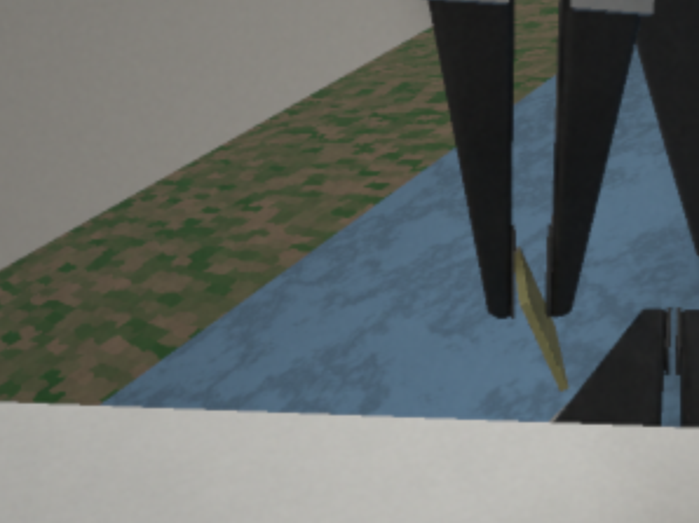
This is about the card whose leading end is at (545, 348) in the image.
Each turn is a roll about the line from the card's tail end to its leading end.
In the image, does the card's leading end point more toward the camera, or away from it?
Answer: toward
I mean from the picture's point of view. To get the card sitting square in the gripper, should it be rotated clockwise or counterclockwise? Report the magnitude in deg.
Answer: clockwise, 23°
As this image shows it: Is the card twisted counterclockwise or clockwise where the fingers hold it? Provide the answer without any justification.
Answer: counterclockwise
